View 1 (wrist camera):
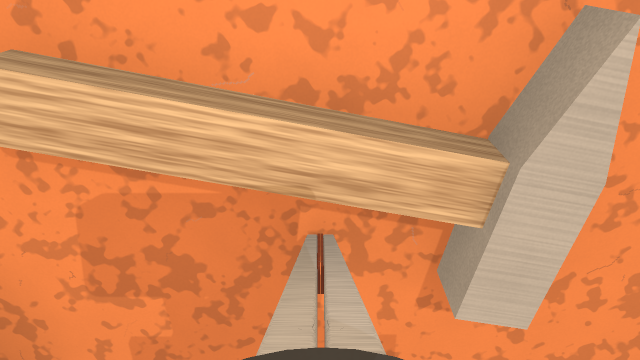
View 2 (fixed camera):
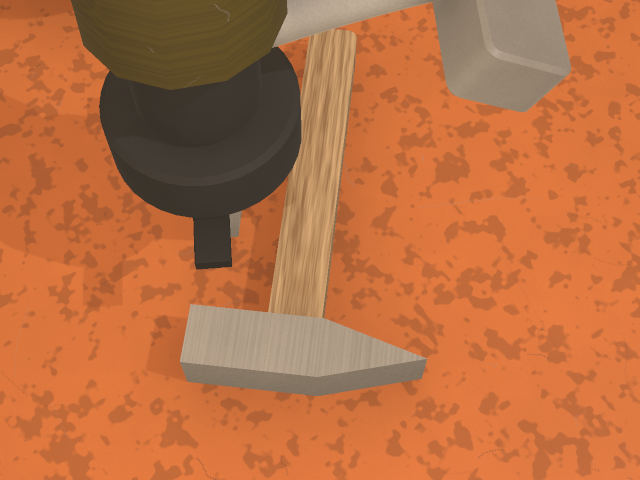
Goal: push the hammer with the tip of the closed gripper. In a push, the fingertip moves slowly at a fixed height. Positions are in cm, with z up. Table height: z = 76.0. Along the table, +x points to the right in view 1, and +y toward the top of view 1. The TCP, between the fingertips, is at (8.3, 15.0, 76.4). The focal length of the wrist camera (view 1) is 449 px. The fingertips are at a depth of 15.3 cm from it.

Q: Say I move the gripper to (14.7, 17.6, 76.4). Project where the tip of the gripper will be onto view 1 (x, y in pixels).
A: (524, 177)

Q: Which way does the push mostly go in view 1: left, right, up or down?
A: right

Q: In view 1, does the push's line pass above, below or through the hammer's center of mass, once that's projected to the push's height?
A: Through it

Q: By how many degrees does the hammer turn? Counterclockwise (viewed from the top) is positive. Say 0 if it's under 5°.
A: 0
